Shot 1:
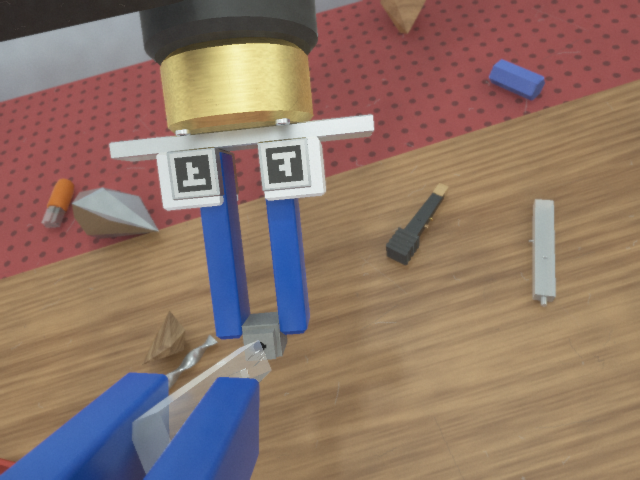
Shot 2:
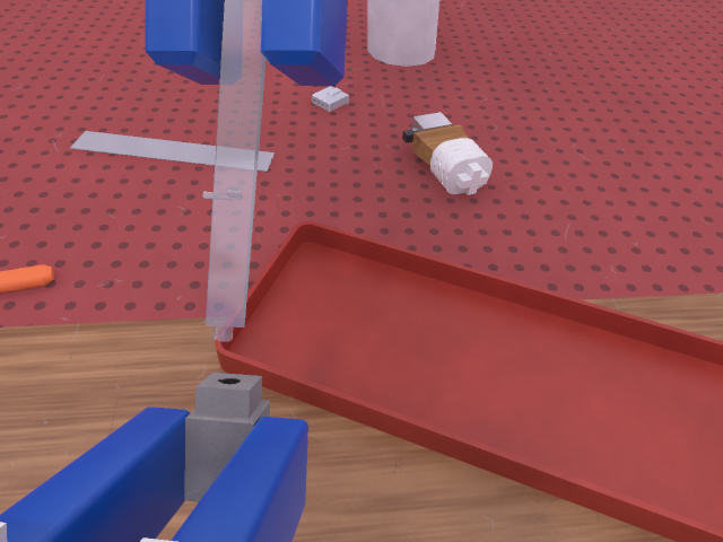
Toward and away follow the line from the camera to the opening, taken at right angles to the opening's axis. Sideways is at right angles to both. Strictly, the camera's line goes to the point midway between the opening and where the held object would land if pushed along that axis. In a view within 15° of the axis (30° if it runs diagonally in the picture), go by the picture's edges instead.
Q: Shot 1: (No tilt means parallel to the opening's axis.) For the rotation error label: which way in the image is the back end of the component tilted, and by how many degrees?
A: Left, 9°
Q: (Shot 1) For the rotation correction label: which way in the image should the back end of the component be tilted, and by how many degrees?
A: Right, 9°
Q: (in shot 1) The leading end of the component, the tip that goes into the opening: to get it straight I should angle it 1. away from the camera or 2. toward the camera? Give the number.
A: 2
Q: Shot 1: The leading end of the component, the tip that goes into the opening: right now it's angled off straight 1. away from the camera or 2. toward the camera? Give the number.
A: 1
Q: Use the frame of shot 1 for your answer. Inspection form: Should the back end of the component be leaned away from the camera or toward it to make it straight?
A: The back end should be leaned 4° away from the camera.
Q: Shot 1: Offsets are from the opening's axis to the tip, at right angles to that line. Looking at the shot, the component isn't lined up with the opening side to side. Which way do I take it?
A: Left
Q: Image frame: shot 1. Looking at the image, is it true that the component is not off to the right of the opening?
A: No
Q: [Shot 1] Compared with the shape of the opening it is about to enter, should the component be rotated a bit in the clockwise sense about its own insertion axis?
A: Yes
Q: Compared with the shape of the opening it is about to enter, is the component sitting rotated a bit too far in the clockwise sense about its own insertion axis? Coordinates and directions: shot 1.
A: No
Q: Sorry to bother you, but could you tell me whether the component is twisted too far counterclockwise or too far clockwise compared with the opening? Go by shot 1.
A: Counterclockwise
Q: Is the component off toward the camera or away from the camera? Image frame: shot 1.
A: toward the camera
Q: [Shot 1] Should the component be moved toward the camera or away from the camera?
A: away from the camera
